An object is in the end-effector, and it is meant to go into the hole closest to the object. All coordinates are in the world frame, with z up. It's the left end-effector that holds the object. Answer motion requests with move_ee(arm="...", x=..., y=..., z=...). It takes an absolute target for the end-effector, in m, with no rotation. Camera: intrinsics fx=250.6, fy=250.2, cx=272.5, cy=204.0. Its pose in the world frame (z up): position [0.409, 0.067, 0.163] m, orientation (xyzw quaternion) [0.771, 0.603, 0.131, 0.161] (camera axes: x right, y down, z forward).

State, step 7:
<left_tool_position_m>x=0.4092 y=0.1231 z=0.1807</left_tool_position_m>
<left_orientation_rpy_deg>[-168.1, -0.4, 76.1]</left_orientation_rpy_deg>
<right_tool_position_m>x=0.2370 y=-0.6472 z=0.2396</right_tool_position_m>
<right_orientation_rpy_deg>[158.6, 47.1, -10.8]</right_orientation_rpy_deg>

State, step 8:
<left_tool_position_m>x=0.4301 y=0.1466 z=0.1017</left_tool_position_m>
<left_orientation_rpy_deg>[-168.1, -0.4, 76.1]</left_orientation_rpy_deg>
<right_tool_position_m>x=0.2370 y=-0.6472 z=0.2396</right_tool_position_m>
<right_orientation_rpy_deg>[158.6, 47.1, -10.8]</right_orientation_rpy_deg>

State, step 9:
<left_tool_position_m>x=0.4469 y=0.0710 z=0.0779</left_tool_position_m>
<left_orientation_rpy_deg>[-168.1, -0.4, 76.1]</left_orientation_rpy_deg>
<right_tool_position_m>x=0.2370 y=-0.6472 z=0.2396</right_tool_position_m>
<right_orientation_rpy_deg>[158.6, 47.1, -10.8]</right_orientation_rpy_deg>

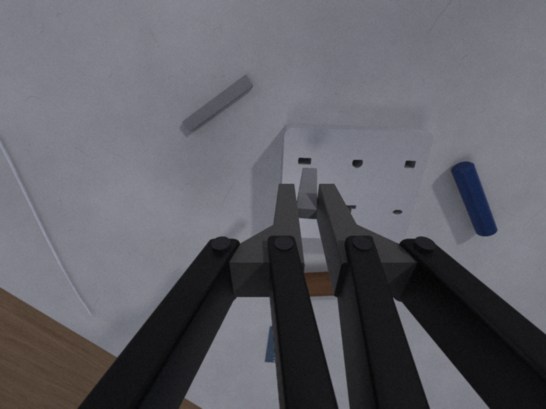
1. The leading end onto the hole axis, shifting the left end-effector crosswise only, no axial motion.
move_ee(arm="left", x=0.4468, y=0.0710, z=0.0779)

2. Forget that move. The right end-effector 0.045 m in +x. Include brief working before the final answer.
Now at x=0.2370 y=-0.6472 z=0.2396
Move by x=0.0450 y=0.0000 z=0.0000
x: 0.2370 + 0.0450 = 0.2820
y: -0.6472 + 0.0000 = -0.6472
z: 0.2396 + 0.0000 = 0.2396
=> move_ee(arm="right", x=0.2820, y=-0.6472, z=0.2396)
